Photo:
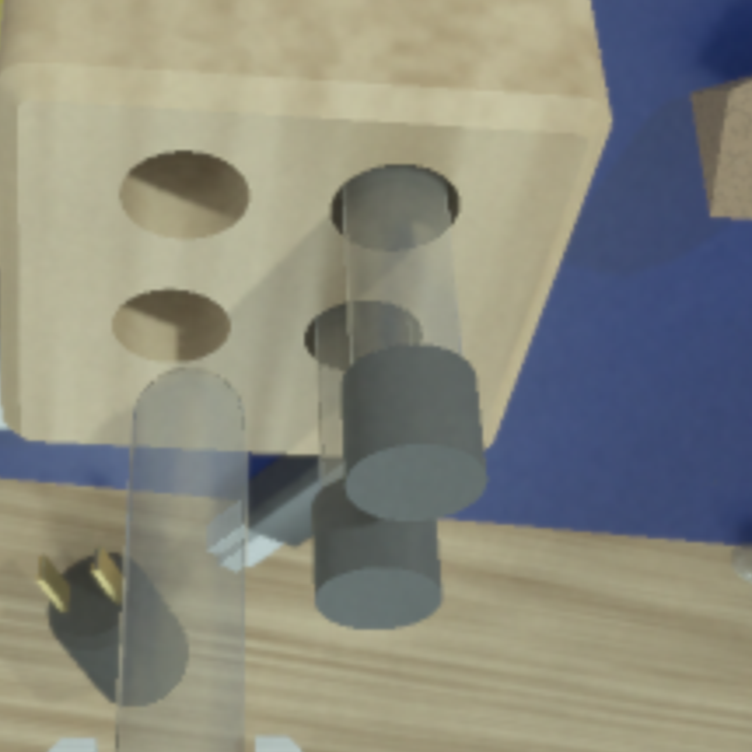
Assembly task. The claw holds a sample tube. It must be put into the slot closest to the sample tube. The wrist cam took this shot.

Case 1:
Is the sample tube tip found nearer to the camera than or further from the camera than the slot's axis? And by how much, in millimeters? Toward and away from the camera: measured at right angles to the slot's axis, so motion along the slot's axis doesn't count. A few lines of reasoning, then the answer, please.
Tip at [190, 378], slot at [184, 196]
Gap along the axis ≈ 16.5 mm
Pushed straight in, it lands at [193, 208]
Its miss has a component of 11.7 px further from the camera
Scale that way ≈ 8.69 px/mm
Offset = 11.7 / 8.69 = 1.3 mm
Answer: 1.3 mm further
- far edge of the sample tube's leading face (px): [190, 393]
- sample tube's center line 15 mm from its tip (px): [185, 559]
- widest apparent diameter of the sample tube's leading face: 51 px
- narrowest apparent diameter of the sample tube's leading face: 30 px
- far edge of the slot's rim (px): [184, 239]
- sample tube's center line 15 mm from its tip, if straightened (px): [187, 558]
